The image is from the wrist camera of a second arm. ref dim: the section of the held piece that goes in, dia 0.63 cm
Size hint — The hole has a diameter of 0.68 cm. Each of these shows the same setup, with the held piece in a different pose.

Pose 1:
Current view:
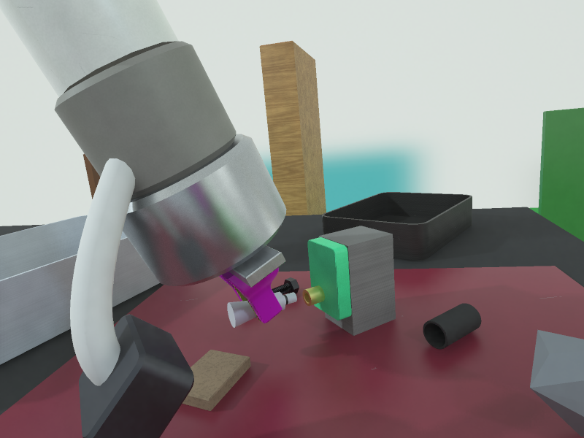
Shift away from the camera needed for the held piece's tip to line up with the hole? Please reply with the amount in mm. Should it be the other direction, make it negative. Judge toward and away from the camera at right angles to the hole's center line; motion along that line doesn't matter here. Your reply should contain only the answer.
5.3

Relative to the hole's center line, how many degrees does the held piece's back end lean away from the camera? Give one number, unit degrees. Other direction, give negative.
2

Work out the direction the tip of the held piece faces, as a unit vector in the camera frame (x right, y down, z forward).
[0.89, -0.17, 0.42]

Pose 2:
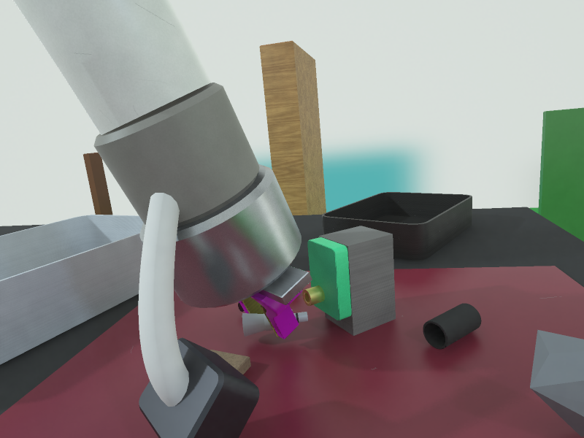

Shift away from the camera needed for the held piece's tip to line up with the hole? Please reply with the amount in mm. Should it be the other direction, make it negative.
-5.1

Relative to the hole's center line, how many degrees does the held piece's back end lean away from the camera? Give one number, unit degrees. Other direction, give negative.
22

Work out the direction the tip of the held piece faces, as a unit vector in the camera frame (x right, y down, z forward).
[0.99, -0.12, 0.06]

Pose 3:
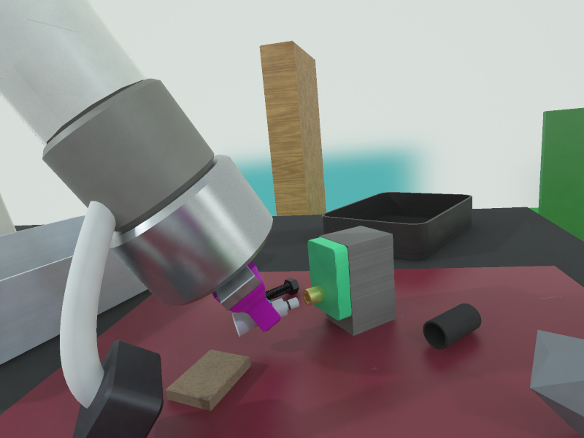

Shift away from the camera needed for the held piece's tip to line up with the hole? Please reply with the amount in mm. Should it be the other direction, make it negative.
-1.4

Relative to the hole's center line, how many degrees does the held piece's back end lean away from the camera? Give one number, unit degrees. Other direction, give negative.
12

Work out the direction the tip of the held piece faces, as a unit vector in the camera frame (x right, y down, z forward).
[0.92, -0.28, 0.28]

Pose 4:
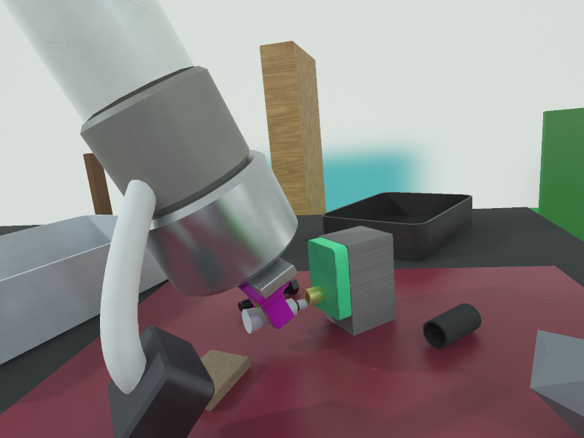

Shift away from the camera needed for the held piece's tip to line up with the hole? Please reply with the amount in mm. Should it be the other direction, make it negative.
-4.3

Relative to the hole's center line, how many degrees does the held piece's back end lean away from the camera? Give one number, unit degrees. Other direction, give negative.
-1

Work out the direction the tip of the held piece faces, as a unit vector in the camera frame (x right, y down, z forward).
[0.87, -0.16, 0.47]

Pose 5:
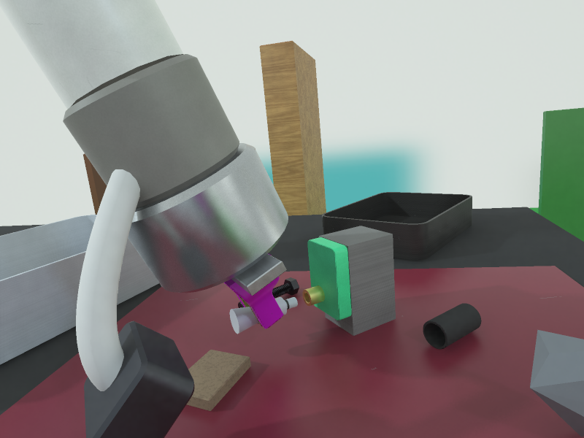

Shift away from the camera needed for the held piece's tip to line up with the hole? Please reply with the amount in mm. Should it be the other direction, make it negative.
0.0

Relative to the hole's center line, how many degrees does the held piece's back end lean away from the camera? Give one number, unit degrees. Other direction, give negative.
0

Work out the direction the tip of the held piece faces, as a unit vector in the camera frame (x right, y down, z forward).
[0.87, -0.18, 0.46]
